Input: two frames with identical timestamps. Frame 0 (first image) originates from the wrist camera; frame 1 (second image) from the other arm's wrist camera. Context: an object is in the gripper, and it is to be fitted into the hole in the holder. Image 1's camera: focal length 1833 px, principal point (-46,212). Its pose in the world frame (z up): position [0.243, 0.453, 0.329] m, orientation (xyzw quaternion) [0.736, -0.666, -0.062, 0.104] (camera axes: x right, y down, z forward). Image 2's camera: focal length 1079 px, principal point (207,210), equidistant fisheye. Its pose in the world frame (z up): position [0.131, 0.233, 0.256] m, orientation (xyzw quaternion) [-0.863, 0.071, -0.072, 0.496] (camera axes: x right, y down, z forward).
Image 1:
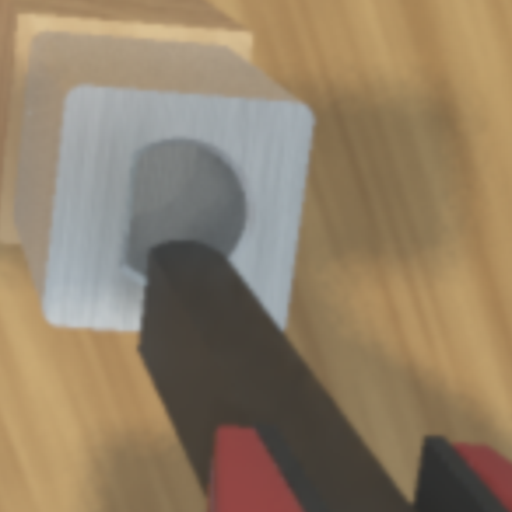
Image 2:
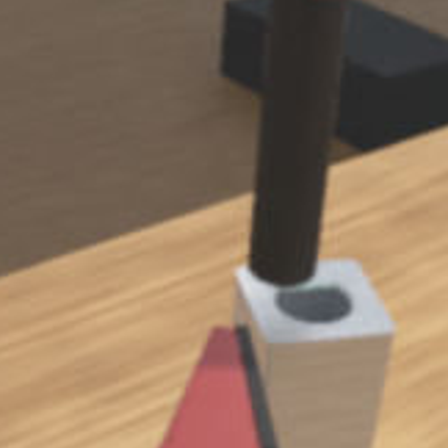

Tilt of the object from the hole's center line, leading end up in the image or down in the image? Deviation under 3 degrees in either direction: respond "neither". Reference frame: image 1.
neither
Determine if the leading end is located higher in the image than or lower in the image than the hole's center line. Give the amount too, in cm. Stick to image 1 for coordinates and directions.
0.79 cm lower
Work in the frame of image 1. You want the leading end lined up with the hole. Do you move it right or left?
right
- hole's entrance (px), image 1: (177,215)
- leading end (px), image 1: (179,301)
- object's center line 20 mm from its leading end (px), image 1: (212,357)
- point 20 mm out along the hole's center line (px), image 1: (208,260)
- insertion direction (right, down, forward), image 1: [-0.05, -0.24, 0.97]
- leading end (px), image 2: (281,269)
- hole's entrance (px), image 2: (313,299)
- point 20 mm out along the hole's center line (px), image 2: (324,218)
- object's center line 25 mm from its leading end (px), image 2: (292,162)
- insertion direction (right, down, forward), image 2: [-0.05, 0.87, 0.50]
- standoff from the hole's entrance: 0.82 cm
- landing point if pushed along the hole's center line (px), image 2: (278,301)
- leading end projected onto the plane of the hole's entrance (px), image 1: (167,281)
